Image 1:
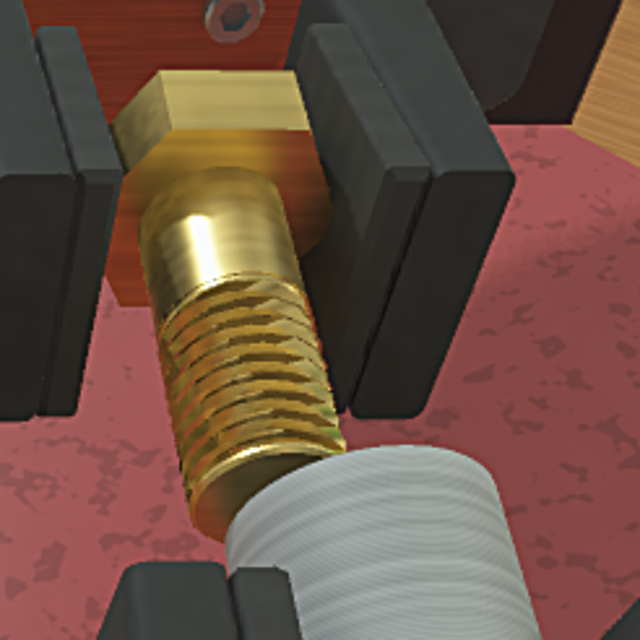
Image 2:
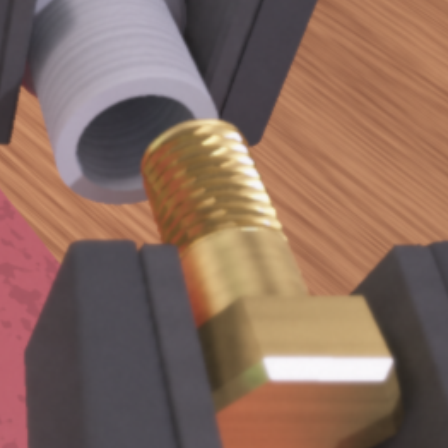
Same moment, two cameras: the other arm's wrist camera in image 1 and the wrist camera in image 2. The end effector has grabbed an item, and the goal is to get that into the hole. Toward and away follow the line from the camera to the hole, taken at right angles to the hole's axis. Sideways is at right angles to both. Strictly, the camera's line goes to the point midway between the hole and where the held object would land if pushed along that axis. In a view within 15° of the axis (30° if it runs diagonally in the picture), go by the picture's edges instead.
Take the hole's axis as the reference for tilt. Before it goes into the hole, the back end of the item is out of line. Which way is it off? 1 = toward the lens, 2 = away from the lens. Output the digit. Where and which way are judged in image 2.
2
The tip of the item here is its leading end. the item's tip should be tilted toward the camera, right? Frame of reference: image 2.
no
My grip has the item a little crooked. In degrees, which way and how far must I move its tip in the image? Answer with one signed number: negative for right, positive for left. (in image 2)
2°
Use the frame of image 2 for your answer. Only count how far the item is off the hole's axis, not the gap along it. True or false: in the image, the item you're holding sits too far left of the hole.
False
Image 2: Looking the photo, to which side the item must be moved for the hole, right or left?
Left
